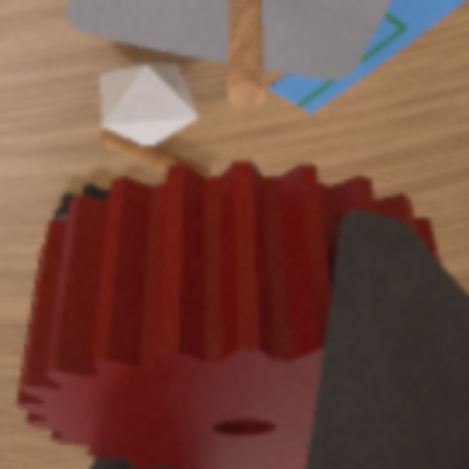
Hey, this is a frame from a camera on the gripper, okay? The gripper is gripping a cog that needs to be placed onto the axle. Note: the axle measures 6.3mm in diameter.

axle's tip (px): (246, 95)
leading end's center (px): (239, 269)
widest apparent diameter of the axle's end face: 38 px
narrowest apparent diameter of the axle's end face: 24 px
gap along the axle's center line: 35.6 mm
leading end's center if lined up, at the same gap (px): (250, 277)
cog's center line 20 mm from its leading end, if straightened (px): (240, 399)
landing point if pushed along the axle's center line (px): (238, 85)
